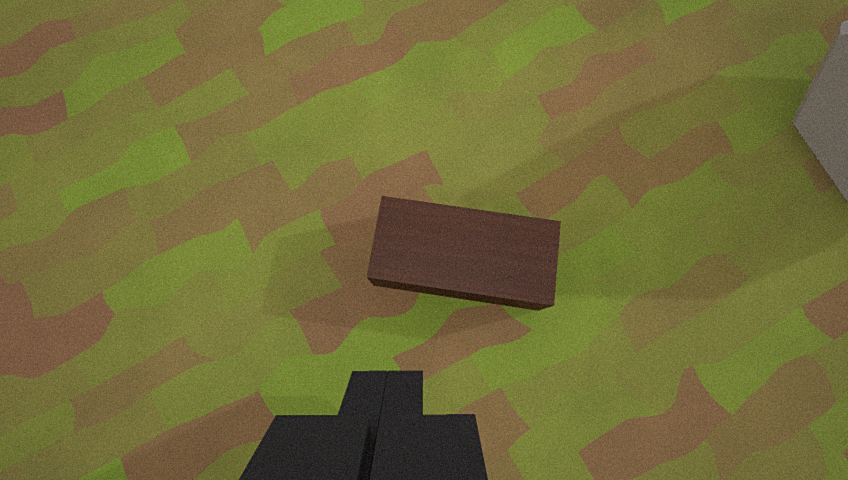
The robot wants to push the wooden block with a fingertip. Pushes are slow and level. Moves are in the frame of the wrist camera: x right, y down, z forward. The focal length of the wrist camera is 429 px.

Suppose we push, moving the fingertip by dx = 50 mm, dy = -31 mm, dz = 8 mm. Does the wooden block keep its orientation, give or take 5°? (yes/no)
no
